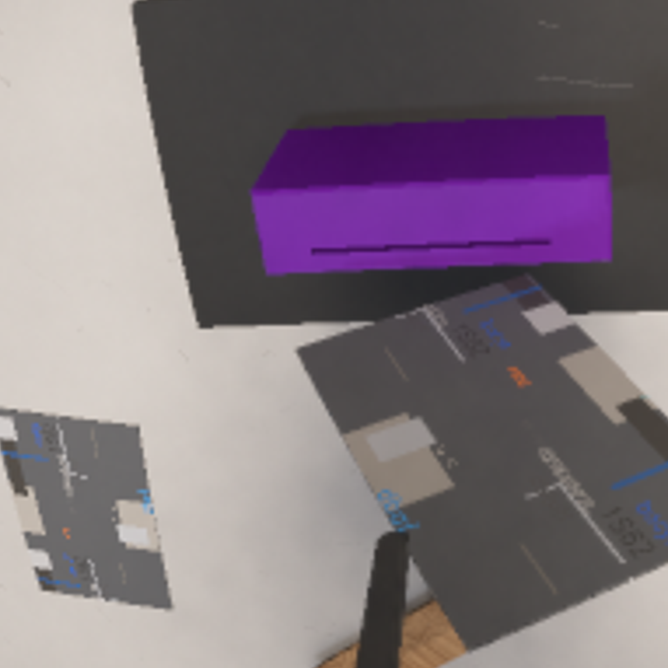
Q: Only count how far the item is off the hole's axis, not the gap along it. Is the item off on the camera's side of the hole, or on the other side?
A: the other side
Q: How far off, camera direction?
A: 6.1 mm too far from the camera.
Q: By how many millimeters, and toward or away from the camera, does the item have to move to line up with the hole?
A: 6.1 mm toward the camera.
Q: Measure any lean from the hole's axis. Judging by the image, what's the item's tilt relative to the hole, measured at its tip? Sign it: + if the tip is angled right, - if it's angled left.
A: -28°
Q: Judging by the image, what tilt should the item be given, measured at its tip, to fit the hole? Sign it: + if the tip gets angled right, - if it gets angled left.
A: 28°
